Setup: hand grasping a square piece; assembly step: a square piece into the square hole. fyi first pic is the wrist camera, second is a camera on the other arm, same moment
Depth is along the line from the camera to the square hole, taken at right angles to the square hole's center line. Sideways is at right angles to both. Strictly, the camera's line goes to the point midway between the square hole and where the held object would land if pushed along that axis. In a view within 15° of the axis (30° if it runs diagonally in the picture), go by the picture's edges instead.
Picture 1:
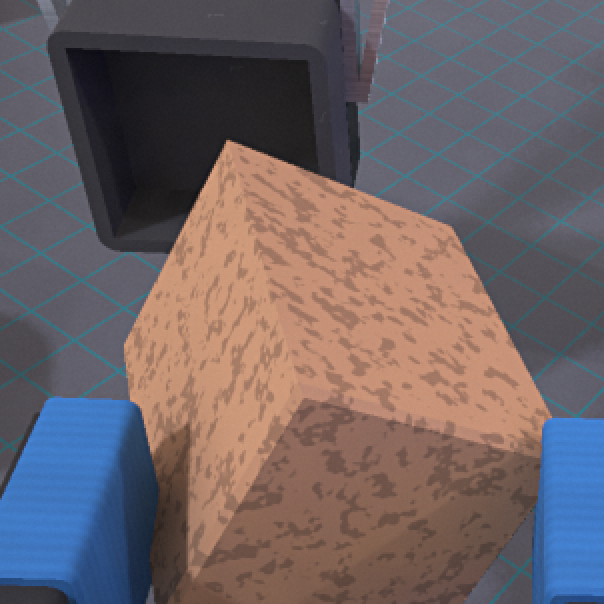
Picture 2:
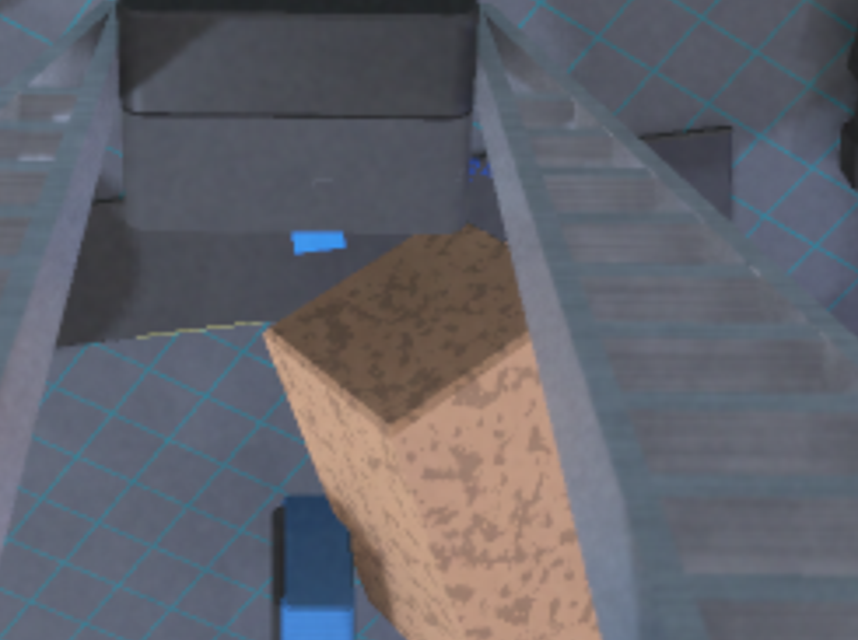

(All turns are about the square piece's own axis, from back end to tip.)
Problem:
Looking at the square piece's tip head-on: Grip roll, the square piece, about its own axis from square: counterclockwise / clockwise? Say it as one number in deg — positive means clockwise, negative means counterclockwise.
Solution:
-30
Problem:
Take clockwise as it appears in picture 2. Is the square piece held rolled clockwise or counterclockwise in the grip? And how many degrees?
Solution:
Counterclockwise, 30 degrees
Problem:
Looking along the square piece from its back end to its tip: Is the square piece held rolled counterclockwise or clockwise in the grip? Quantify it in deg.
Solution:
Clockwise, 30 degrees
